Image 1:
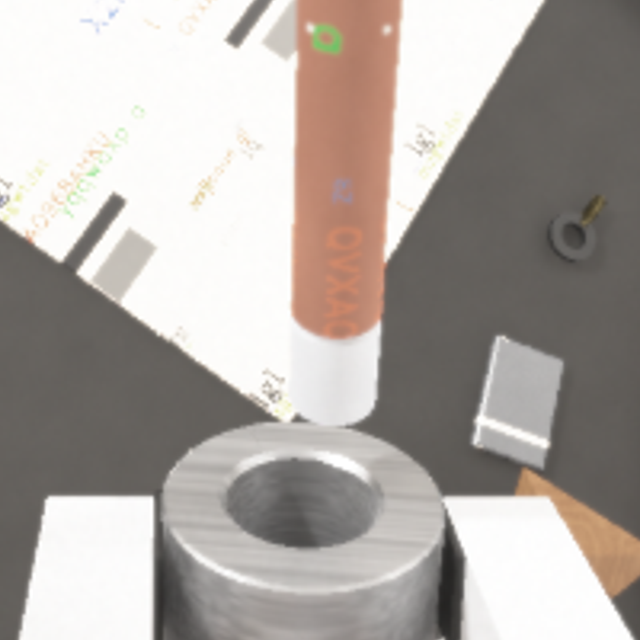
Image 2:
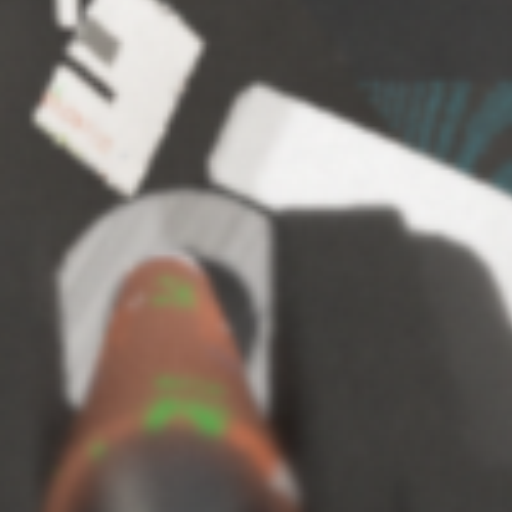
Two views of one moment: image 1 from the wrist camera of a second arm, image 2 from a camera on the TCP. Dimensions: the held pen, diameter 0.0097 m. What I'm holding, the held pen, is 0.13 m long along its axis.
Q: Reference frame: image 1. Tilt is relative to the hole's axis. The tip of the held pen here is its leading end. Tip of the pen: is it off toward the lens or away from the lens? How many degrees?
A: Away from the lens, 11°
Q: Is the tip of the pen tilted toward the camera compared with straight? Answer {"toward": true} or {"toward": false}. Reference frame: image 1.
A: {"toward": false}
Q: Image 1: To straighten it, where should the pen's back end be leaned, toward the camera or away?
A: It should be leaned away from the camera.
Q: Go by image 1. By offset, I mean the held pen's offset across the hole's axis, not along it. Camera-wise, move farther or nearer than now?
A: Nearer
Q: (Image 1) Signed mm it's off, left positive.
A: -3 mm
